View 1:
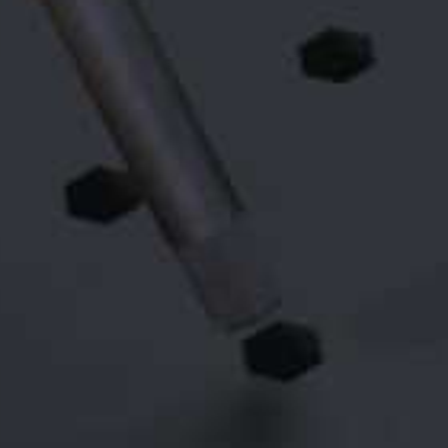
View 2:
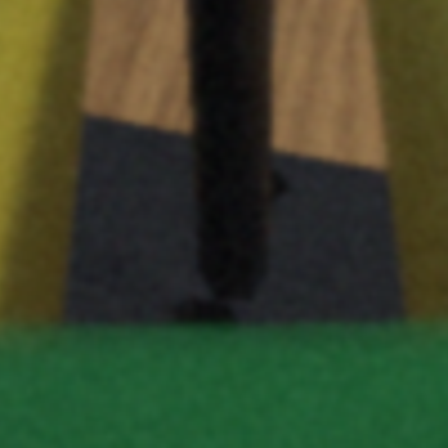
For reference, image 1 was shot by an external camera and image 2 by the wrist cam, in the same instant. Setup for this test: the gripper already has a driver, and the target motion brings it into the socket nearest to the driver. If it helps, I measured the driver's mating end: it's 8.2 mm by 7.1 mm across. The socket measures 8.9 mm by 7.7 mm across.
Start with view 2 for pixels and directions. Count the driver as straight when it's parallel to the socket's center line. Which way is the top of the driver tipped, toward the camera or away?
toward
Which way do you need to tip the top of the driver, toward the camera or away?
away
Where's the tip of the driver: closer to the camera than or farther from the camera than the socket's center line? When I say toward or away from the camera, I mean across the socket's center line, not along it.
Closer
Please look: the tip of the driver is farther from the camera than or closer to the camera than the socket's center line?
Closer
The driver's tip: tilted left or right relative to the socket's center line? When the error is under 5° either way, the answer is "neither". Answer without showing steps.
neither
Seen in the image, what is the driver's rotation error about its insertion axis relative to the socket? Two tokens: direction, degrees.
anticlockwise 14.8
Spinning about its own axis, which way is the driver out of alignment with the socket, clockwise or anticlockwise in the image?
It's out anticlockwise.
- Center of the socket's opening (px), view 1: (282, 351)
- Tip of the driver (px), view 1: (249, 312)
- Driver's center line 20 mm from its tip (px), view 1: (159, 135)
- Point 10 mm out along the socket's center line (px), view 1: (272, 280)
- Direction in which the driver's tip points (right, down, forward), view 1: [0.38, 0.82, 0.44]
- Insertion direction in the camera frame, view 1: [0.01, 0.64, 0.77]
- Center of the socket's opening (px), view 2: (203, 318)
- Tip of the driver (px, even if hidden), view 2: (233, 272)
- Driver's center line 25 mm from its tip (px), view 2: (232, 180)
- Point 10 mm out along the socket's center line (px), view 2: (209, 250)
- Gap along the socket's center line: 8 mm
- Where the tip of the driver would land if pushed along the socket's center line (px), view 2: (228, 323)
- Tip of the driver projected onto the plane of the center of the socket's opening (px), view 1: (257, 365)
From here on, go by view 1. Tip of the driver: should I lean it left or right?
Left.
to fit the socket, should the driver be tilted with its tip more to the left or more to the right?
left
